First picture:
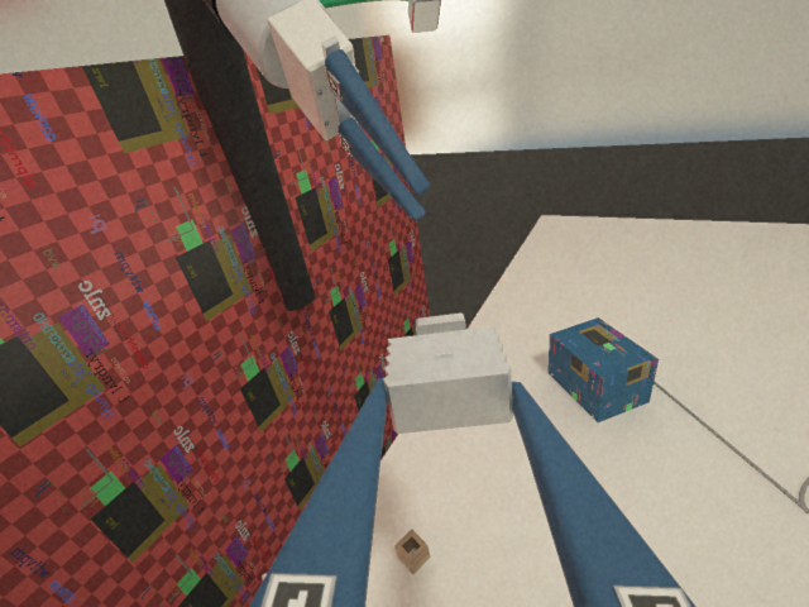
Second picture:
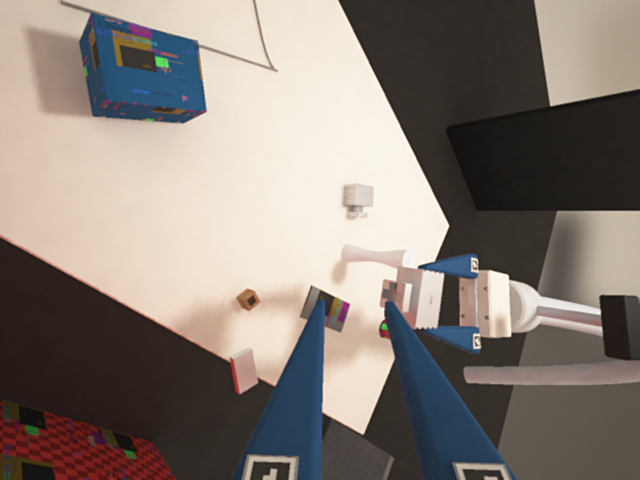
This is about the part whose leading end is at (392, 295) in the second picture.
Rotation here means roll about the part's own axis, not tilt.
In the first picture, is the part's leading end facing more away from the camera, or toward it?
Away
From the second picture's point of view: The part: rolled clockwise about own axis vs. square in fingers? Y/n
Yes
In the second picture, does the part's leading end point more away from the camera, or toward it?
Toward
